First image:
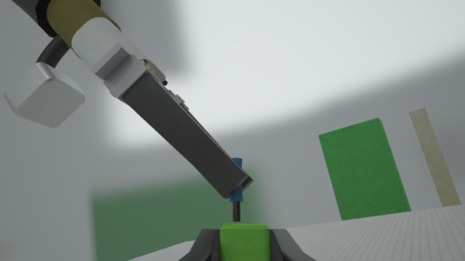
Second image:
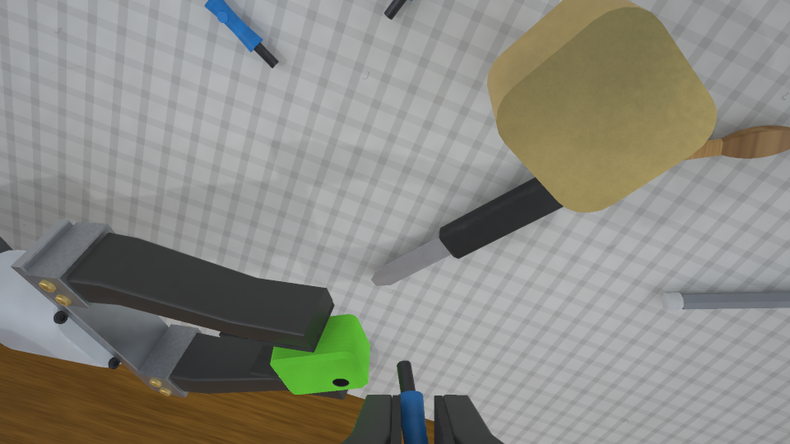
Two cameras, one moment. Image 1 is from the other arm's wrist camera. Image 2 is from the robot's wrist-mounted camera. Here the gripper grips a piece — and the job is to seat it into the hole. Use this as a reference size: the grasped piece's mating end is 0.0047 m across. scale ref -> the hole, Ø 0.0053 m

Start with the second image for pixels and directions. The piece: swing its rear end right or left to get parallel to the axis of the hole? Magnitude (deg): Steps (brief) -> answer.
Leading end at [403, 364]
20 mm back along its center line: [413, 424]
If it were straight, that would be at [404, 426]
The difference has a component of 8.8 px right
At about 3.44 px/mm, that's 8.8 / 3.44 = 2.6 mm
Its rear end leans asin(2.6 / 20) = 7° that way, so its leading end points left
Answer: Left, 7°
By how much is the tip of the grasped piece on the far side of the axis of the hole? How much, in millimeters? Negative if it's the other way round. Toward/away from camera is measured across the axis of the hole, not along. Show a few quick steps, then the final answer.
The second image: leading end at [403, 364], hole at [340, 382]
The first image: leading end at [236, 221], hole at [252, 223]
Let g be the gap along the axis, d the offset away from the second image's camera, and s the offset to the right in the second image
s ≈ 20.4 mm
In the second image it looks -6.8 mm out along the axis: 0.88 g + 0.47 d - 0.03 s = -6.8
In the first image it looks -9.4 mm across the axis (right is positive): 0.98 d + 0.21 s = -9.4
Solving: g = 0.4 mm, d = -14.0 mm
Answer: -14.0
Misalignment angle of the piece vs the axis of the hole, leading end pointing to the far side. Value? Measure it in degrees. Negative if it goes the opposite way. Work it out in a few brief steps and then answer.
If it were straight, the piece would be seen about 60° from end-on
It's seen about 58° from end-on
Its rear end leans 60 - 58 = 2° to the near side, so its leading end points to the far side
Answer: 2
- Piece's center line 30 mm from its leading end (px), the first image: [236, 172]
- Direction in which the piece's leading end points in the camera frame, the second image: [-0.12, -0.65, 0.75]
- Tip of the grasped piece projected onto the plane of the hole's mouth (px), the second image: [403, 363]
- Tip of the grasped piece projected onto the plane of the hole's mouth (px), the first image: [236, 222]
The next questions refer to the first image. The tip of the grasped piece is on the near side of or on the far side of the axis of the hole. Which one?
Far side
